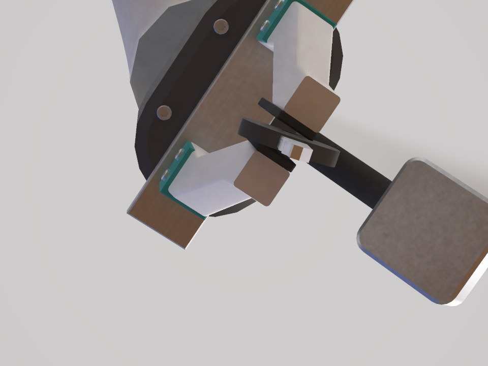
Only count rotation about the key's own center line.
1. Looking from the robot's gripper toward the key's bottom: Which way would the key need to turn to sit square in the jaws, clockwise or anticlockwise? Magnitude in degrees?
15° anticlockwise
